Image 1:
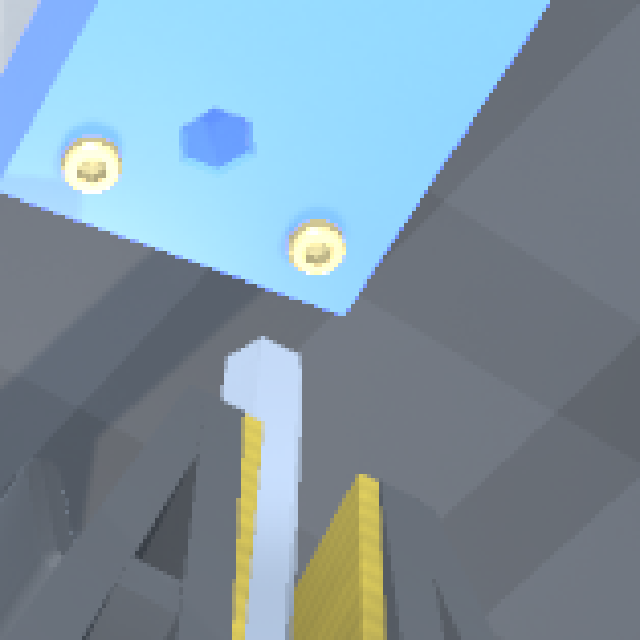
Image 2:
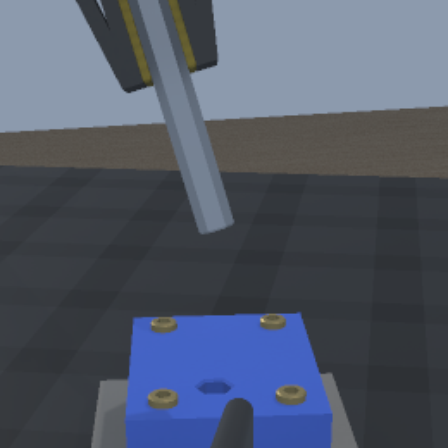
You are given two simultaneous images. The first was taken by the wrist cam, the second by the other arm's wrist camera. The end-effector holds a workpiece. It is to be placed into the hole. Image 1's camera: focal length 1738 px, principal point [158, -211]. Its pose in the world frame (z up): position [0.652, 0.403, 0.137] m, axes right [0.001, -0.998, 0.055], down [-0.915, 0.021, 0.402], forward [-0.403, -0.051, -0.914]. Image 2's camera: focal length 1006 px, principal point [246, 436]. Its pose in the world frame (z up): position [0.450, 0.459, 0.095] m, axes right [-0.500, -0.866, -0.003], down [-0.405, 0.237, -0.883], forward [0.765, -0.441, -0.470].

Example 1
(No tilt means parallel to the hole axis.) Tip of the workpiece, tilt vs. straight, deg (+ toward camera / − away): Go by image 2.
12°
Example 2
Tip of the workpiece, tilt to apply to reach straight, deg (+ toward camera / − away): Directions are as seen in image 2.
-12°
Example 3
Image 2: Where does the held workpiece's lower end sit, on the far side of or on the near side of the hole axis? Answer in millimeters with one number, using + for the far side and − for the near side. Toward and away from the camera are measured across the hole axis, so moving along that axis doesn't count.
+0.3
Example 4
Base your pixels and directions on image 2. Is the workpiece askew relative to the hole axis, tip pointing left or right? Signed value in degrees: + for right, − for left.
+16
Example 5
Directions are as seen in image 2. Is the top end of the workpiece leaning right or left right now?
Left
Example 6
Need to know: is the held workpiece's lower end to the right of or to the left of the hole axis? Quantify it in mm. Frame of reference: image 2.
Right, 0.8 mm
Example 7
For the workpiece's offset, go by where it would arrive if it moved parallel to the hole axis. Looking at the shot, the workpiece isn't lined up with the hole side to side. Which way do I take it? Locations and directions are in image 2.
Left
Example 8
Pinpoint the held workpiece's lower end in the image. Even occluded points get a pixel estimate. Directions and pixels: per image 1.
[264, 374]
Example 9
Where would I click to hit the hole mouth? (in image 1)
[216, 142]
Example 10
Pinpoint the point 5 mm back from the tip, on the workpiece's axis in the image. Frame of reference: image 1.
[261, 411]
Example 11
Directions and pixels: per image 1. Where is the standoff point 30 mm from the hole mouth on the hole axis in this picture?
[260, 437]
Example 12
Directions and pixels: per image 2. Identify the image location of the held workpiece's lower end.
[217, 229]
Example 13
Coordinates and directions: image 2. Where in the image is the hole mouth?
[214, 386]
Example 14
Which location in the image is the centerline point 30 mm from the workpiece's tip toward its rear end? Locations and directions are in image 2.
[152, 13]
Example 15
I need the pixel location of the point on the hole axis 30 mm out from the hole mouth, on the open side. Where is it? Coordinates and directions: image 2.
[210, 193]
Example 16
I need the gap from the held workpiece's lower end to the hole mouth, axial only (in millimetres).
24.7 mm
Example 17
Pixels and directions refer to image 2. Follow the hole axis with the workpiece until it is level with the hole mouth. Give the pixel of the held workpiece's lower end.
[219, 385]
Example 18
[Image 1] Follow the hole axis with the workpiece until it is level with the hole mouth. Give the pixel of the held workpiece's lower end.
[228, 142]
